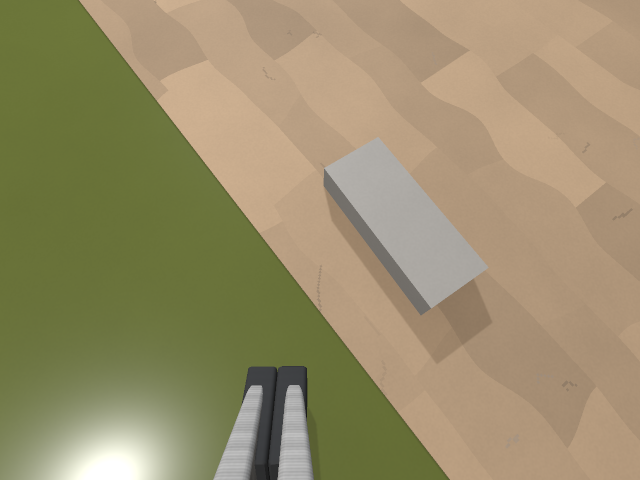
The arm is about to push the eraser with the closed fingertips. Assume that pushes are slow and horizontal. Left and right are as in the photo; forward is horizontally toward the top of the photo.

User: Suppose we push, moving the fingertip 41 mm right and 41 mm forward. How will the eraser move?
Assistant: It slides, and turns counterclockwise by about 35° (seen from above).
